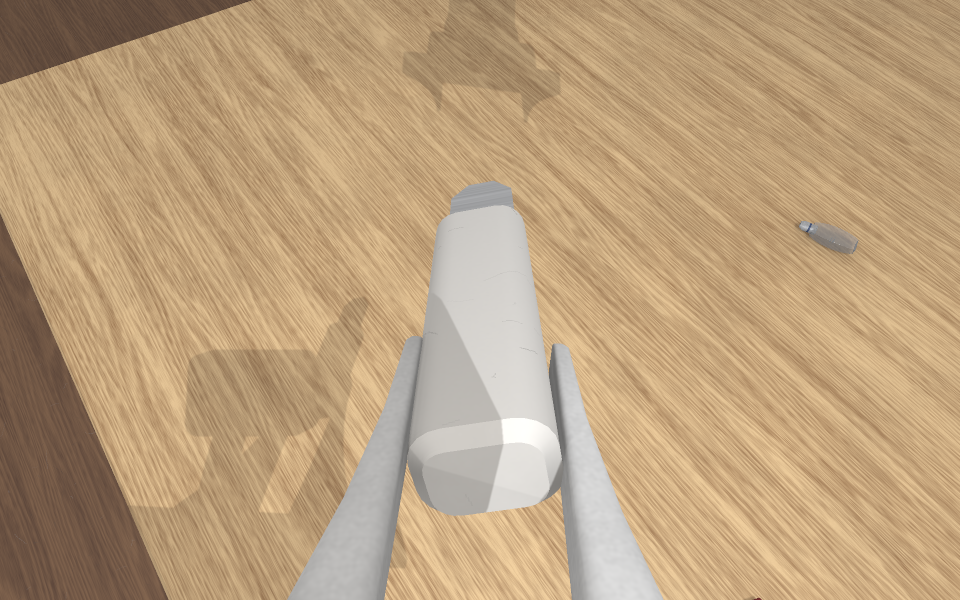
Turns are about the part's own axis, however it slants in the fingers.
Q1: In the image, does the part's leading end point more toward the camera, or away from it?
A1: Away
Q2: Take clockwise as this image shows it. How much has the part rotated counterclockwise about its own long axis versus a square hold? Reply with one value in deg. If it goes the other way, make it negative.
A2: +13.4
